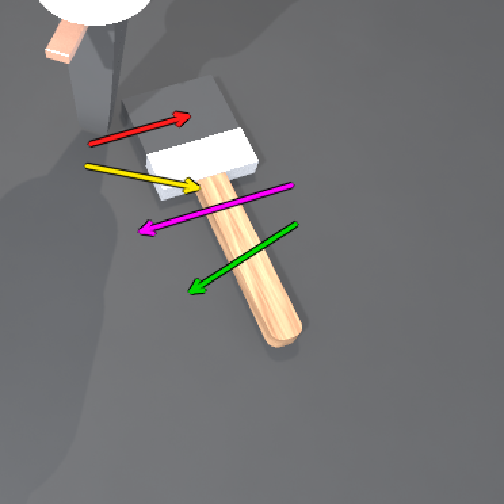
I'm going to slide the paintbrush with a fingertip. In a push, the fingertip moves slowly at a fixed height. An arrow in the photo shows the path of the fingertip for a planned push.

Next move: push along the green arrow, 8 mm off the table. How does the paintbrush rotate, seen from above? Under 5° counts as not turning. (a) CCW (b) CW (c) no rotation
b
